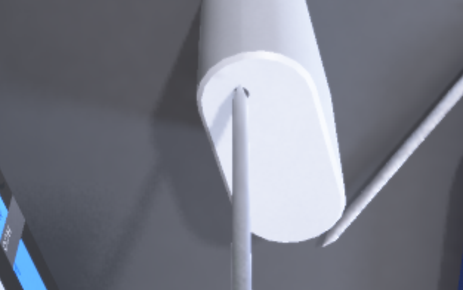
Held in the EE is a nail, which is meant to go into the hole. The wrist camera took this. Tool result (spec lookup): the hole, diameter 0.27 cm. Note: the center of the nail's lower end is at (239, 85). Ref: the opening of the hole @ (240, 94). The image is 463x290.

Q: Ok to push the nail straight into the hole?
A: No. Shift the nail 2.7 mm away from the viewer. Then slide it straight in.
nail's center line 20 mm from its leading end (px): (240, 189)
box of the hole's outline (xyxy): [231, 87, 249, 101]
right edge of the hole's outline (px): (249, 94)
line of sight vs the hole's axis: 40°
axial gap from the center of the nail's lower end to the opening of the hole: 1.2 mm
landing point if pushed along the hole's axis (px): (239, 80)
